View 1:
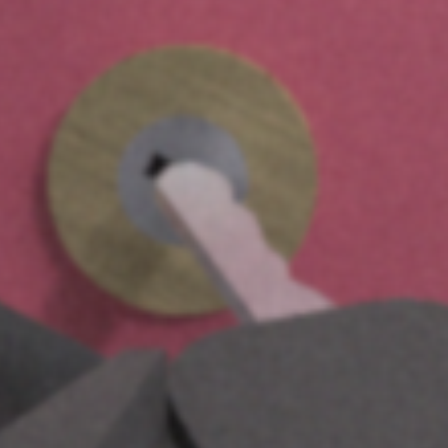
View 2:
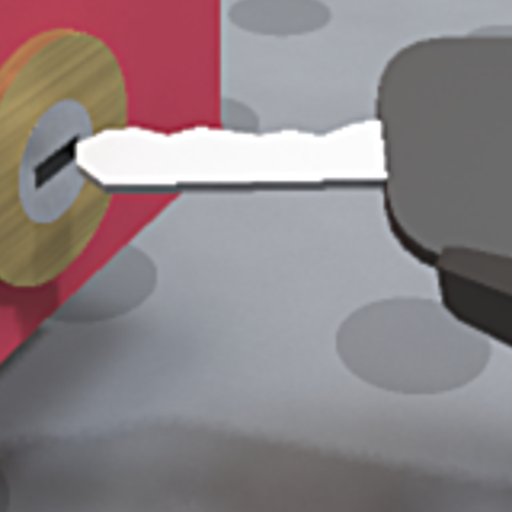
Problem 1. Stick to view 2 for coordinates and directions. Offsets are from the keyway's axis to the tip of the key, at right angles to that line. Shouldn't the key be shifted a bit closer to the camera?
No
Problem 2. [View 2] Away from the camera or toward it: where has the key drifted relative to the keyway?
Toward it
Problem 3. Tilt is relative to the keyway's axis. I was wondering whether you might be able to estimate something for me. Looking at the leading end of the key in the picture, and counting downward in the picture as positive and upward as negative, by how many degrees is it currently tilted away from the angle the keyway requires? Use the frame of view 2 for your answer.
+17.6°
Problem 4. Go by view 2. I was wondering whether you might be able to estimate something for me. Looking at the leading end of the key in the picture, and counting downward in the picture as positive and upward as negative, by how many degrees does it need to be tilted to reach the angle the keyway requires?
-17.6°
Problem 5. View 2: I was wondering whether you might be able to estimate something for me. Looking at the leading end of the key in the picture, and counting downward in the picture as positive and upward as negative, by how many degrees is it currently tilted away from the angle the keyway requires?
+17.6°
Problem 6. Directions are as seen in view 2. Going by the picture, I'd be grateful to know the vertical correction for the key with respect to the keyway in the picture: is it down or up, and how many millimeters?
Down, 0.9 mm
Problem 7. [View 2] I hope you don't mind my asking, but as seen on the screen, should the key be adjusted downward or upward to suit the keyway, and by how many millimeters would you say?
Downward, 0.9 mm
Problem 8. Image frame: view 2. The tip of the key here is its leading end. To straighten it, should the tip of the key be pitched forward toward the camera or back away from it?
The tip should be pitched back away from the camera.
